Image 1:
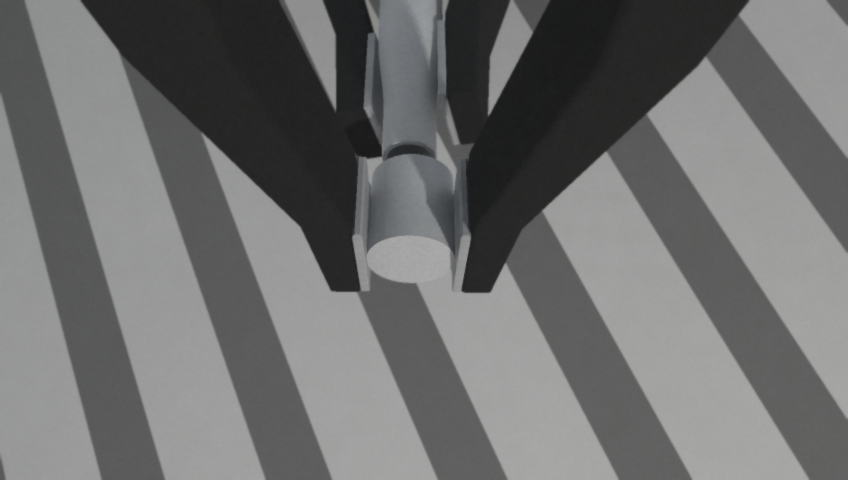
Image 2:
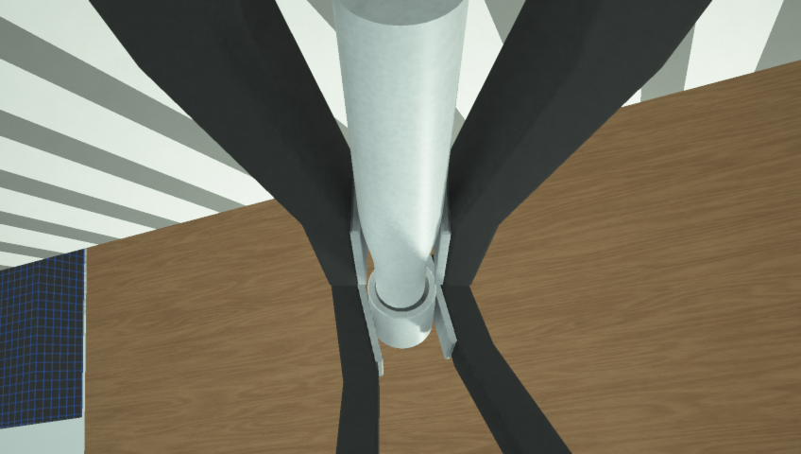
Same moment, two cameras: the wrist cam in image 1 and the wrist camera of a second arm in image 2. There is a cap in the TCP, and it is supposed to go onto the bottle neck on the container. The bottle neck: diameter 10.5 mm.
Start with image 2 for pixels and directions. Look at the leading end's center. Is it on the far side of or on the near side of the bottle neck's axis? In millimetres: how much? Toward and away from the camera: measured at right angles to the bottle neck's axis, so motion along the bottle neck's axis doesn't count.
1.4 mm to the far side

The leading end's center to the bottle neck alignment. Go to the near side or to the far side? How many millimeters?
1.4 mm to the near side

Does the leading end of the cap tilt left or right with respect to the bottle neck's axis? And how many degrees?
0°

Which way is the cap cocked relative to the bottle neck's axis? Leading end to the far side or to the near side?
far side
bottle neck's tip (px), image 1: (409,158)
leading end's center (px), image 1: (412,180)
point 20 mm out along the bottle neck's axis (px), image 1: (408,249)
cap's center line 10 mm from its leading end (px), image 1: (411,223)
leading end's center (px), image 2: (402,286)
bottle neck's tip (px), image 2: (400,285)
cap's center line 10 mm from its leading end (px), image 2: (402,305)
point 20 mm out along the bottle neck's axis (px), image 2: (400,317)
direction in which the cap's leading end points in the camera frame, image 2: [0.00, -0.53, -0.85]
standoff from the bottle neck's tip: 4.1 mm
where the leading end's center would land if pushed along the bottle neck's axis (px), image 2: (402,279)
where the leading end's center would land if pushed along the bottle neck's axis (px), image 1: (412,163)
